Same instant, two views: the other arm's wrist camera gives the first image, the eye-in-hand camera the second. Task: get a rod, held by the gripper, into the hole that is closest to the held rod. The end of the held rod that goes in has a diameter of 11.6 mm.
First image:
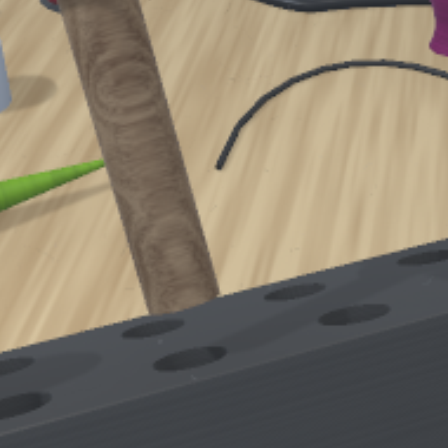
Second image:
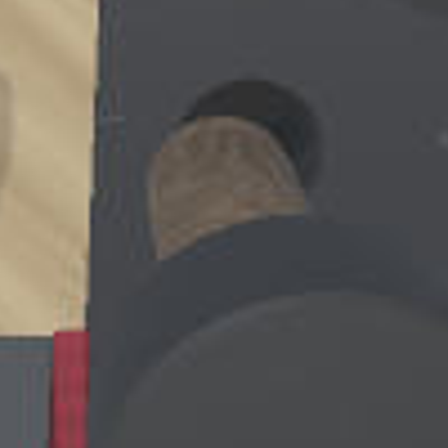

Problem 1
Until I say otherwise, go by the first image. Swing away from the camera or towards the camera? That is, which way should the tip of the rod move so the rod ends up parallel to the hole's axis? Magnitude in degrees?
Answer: Away, 1°
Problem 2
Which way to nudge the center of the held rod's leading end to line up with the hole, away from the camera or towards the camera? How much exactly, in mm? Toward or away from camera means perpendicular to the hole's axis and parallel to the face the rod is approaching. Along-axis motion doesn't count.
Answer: Away, 2.6 mm
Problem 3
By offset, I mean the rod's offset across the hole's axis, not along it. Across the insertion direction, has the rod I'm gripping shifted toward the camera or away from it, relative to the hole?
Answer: It has shifted toward the camera.
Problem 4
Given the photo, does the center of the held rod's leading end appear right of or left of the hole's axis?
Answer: Right
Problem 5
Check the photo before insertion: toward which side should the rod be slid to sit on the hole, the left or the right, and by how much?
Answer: The left, 0.9 mm
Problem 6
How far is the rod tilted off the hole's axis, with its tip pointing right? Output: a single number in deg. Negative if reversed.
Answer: 4
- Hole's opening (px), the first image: (190, 358)
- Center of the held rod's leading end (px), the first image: (184, 302)
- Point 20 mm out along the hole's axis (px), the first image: (163, 235)
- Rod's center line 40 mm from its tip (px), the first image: (111, 45)
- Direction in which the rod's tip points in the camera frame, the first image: [0.26, 0.95, 0.18]
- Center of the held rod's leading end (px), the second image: (220, 187)
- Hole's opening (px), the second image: (249, 150)
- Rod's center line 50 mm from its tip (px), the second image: (288, 399)
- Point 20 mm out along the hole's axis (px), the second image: (262, 224)
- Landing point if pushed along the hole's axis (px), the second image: (216, 154)
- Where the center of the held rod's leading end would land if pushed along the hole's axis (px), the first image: (196, 361)
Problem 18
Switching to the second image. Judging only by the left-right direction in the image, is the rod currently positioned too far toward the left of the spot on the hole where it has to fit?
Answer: Yes
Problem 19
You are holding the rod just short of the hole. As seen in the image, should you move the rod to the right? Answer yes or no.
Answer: Yes
